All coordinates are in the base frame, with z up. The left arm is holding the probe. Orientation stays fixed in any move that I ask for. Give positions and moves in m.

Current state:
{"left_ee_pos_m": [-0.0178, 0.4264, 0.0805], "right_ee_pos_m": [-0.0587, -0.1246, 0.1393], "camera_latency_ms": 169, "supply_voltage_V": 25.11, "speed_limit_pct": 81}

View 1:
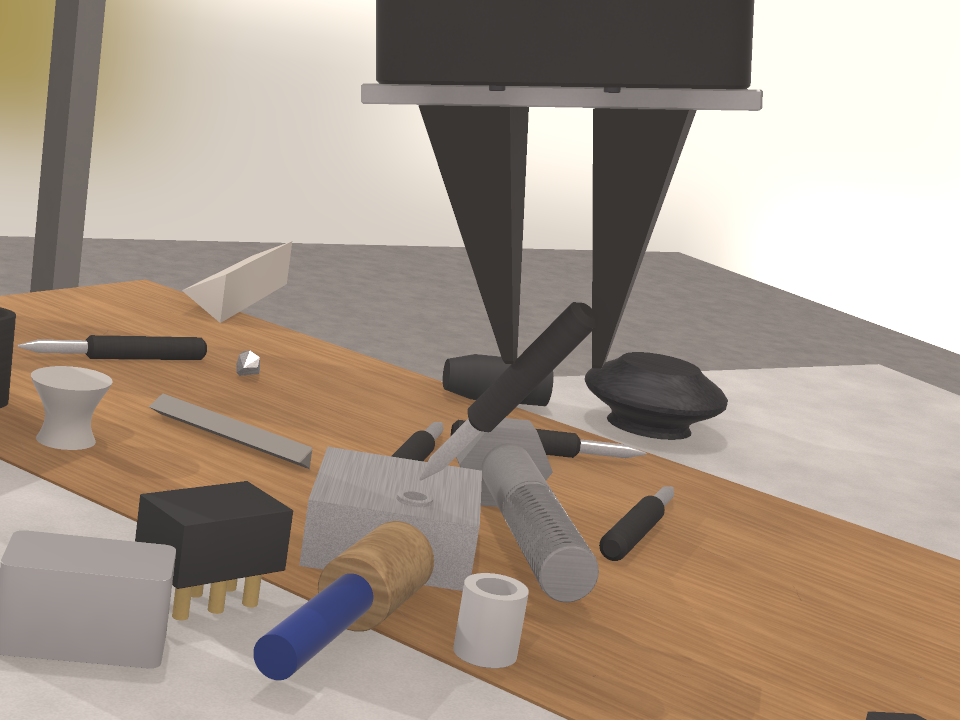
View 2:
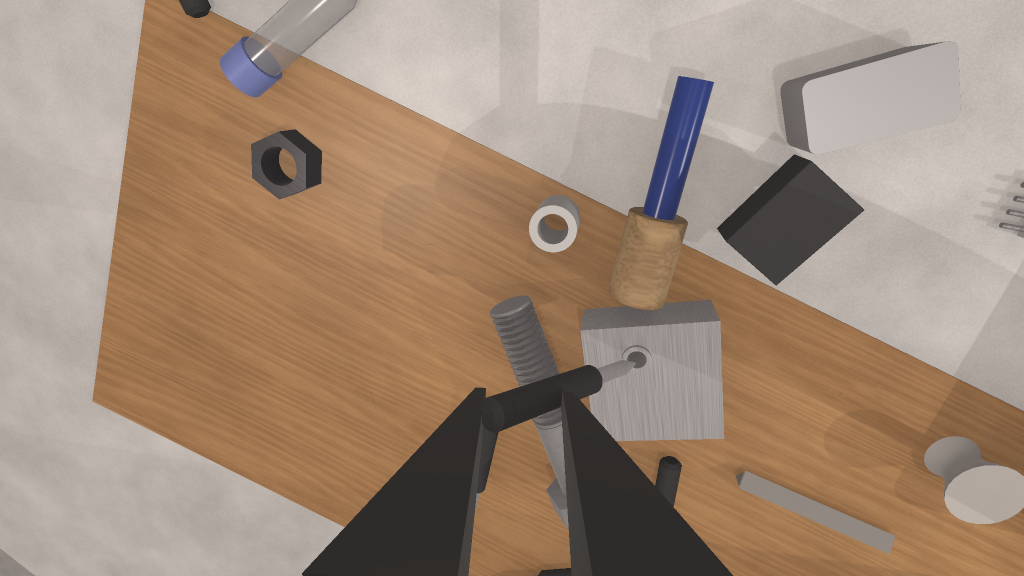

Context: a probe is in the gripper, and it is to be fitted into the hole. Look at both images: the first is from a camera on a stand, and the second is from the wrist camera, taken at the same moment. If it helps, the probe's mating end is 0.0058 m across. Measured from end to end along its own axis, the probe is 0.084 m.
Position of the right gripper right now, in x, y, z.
[-0.0587, -0.1246, 0.1393]
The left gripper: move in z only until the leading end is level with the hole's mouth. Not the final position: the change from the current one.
[0.0000, 0.0000, -0.0066]
